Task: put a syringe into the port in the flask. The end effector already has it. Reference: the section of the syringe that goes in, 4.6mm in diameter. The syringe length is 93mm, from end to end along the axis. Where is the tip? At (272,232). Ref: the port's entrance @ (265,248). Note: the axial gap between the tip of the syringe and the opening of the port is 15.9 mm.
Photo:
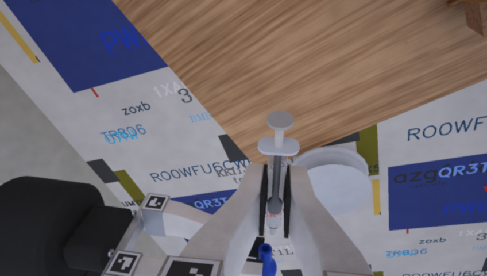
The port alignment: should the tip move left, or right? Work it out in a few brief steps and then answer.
Tip at (272,232), port at (265,248)
Gap along the axis ≈ 15.9 mm
Pushed straight in, it lands at (272,248)
Its miss has a component of 6.9 px right
Scale that way ≈ 1.51 px/mm
Offset = 6.9 / 1.51 = 4.6 mm
=> left

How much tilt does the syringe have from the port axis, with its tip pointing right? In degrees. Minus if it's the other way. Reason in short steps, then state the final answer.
Tip at (272,232)
50 mm back along its center line: (276,183)
If it were straight, that would be at (275,171)
The difference has a component of 0.8 px right
At about 1.9 px/mm, that's 0.8 / 1.9 = 0.4 mm
Its back end leans asin(0.4 / 50) = 0° that way
=> 0

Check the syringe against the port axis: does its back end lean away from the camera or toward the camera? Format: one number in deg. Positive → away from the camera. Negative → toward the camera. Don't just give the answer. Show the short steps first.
If it were straight, the syringe would be seen about 39° from end-on
It's seen about 29° from end-on
Its back end leans 39 - 29 = 10° toward the camera, so its tip points away from the camera
=> -10

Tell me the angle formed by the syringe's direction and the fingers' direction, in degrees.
66 deg

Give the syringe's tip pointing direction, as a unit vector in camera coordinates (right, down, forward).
[0.04, 0.73, 0.68]

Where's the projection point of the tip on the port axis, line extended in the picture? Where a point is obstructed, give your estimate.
(265,232)
